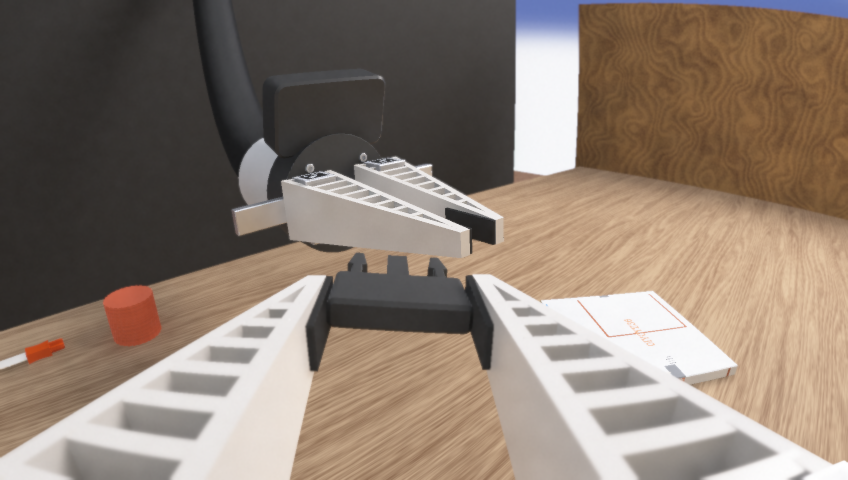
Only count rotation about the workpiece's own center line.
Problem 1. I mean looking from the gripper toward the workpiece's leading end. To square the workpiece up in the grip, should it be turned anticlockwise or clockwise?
anticlockwise
